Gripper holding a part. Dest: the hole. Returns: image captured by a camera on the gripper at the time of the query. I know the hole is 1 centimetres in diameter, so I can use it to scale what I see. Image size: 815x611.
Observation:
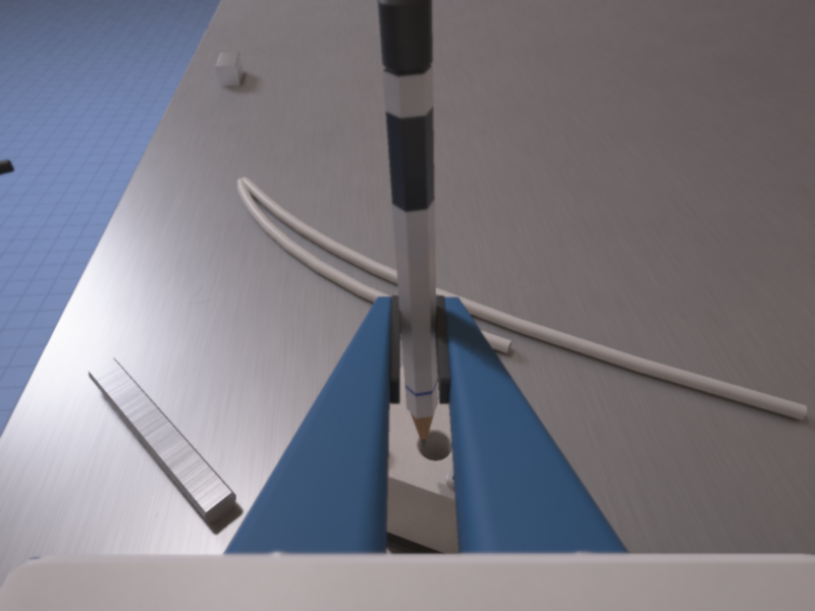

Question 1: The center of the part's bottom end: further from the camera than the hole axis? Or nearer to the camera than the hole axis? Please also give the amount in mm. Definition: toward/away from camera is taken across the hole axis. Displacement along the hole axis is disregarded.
Nearer, 8 mm
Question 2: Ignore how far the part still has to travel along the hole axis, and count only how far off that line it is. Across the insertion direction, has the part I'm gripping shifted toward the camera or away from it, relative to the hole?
It has shifted toward the camera.
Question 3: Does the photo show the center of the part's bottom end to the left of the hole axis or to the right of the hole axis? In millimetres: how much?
Left, 3 mm
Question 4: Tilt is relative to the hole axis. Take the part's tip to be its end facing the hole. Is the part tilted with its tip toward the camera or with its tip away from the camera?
It's tilted 3° with its tip toward the camera.
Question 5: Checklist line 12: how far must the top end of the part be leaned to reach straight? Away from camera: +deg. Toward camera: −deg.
-3°
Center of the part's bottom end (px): [423, 444]
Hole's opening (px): [435, 445]
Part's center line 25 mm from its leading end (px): [421, 382]
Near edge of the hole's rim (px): [434, 460]
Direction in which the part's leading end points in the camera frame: [0.04, 0.76, 0.65]
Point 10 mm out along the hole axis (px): [436, 425]
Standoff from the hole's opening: 13 mm
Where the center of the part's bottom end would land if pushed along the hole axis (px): [422, 469]
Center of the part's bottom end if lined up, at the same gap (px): [437, 420]
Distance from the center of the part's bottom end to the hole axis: 9 mm
